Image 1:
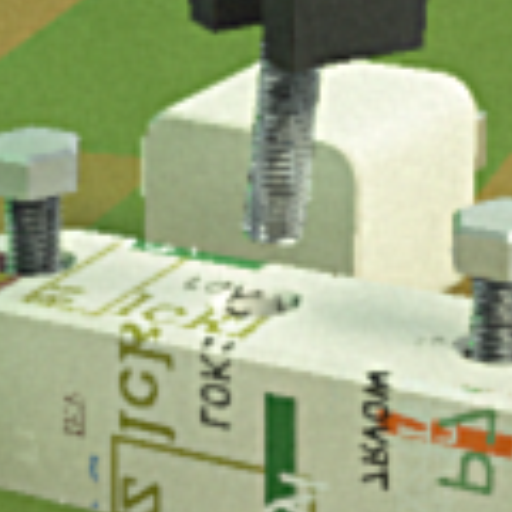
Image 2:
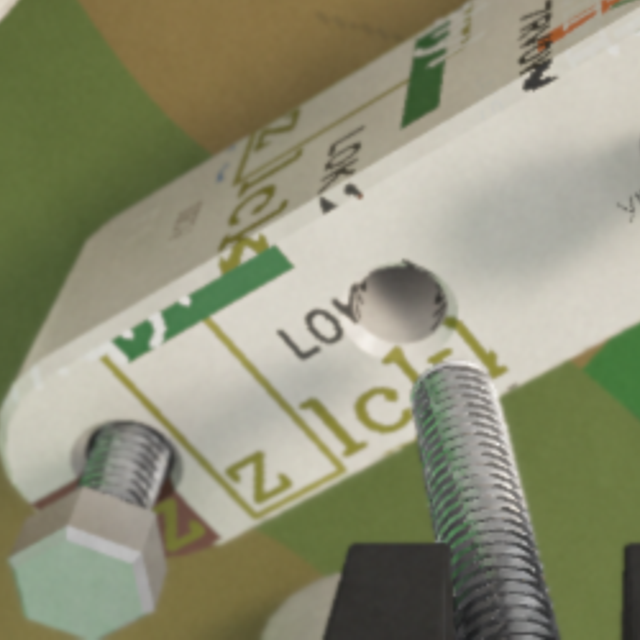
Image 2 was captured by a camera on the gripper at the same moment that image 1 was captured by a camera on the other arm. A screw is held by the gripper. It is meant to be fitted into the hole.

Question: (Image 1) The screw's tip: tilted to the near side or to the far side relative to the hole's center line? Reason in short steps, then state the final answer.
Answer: If it were straight, the screw would be seen about 70° from end-on
It's seen about 60° from end-on
Its tail end leans 70 - 60 = 10° to the near side, so its tip points to the far side
=> Far side
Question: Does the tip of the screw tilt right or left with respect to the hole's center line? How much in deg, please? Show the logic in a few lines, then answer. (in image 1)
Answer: Tip at x=272, y=231
10 mm back along its center line: x=282, y=139
If it were straight, that would be at x=273, y=132
The difference has a component of 9.5 px right
At about 10.84 px/mm, that's 9.5 / 10.84 = 0.9 mm
Its tail end leans asin(0.9 / 10) = 5° that way, so its tip points left
=> Left, 5 degrees
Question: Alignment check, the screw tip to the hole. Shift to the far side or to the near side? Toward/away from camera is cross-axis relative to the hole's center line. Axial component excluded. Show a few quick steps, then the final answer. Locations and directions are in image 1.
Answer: Image 1: tip at x=272, y=231, hole at x=255, y=301
Image 2: tip at x=452, y=392, hole at x=399, y=312
Let g be the gap along the axis, d the offset away from image 1's camera, and s the offset to the right in image 1
s ≈ 1.6 mm
In image 1 it looks 6.6 mm out along the axis: 0.93 g + 0.37 d = 6.6
In image 2 it looks 4.4 mm across the axis (right is positive): -0.95 d + 0.31 s = 4.4
Solving: g = 8.7 mm, d = -4.1 mm
=> Far side
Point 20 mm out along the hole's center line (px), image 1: x=256, y=106
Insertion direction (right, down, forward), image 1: [0.10, 0.88, 0.47]
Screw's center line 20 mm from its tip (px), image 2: x=501, y=615
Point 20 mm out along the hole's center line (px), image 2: x=371, y=504
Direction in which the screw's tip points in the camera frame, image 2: [-0.19, -0.41, 0.89]
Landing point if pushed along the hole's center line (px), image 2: x=458, y=316
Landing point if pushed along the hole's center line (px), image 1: x=272, y=316
